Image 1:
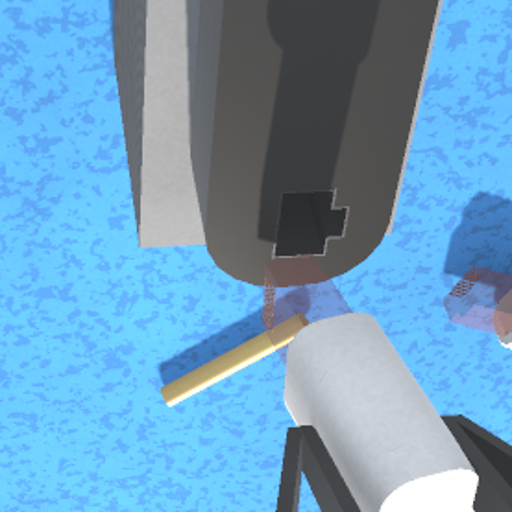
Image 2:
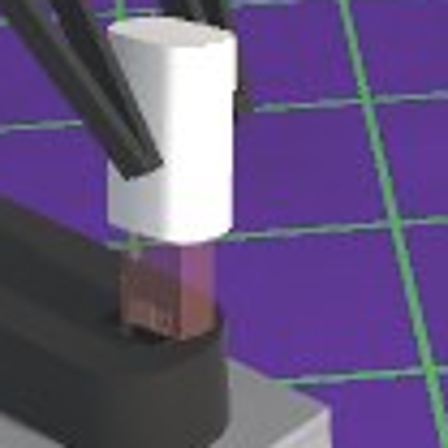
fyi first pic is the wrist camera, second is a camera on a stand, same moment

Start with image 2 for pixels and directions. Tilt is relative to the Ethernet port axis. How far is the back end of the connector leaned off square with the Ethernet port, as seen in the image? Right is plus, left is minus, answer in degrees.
5°
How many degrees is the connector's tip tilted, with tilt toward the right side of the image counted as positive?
-5°
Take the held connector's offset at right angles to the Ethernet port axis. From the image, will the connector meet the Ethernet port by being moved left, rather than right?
Yes
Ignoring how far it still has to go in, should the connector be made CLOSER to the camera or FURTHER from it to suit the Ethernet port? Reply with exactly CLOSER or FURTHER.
FURTHER
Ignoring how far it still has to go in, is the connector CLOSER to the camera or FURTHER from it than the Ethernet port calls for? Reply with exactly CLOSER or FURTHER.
CLOSER
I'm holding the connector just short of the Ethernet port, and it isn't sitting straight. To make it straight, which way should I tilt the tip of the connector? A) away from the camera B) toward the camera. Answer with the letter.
A
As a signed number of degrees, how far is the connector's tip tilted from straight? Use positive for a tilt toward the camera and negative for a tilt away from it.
+12°
